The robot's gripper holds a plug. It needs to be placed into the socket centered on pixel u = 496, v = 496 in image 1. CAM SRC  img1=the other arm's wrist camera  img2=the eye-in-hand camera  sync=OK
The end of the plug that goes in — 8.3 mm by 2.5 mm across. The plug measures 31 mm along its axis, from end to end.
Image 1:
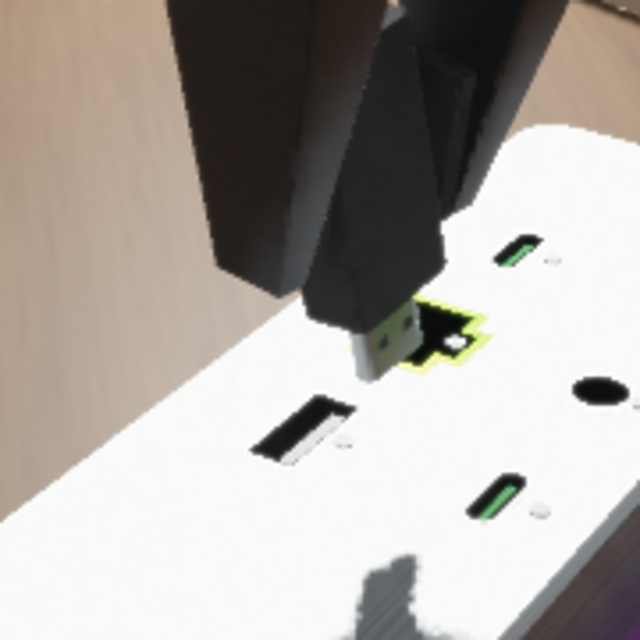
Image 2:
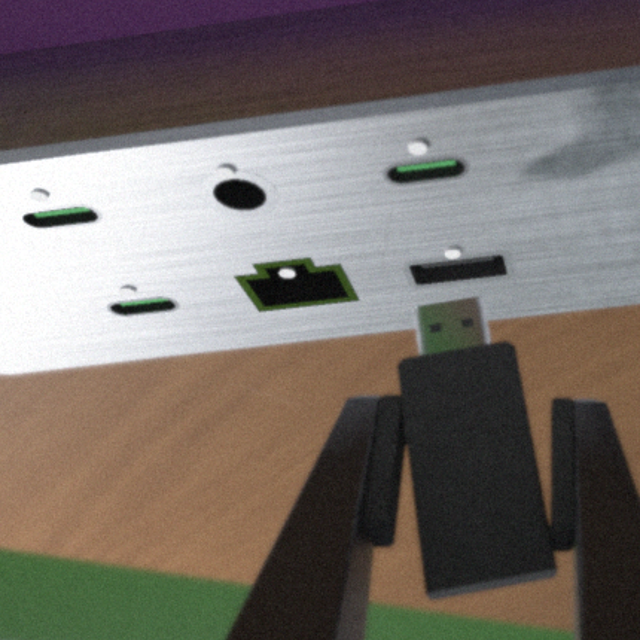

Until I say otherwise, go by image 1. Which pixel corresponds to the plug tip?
x=390, y=361

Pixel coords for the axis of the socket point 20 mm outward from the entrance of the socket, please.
x=510, y=304

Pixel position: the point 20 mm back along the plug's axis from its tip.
x=354, y=161

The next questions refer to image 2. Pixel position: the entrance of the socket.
x=426, y=171

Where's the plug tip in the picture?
x=448, y=303

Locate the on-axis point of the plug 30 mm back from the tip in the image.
x=490, y=570

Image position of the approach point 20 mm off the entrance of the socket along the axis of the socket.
x=425, y=325

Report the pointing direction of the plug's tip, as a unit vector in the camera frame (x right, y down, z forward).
[-0.17, -0.88, 0.45]

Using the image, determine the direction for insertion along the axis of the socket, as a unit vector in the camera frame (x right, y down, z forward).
[-0.05, -0.82, 0.57]

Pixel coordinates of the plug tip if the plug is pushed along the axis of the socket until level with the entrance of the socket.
x=447, y=229

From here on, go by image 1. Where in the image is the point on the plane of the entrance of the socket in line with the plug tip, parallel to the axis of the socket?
x=387, y=460

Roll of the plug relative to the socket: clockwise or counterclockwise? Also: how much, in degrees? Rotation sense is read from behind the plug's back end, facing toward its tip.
clockwise, 6 deg

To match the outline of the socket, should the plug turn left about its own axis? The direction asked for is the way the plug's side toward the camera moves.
no

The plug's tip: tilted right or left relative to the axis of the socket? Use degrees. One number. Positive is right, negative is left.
10

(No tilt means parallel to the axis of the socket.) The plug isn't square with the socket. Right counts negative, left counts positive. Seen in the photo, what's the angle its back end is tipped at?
10°

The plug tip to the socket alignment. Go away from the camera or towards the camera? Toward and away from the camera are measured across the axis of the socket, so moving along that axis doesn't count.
towards
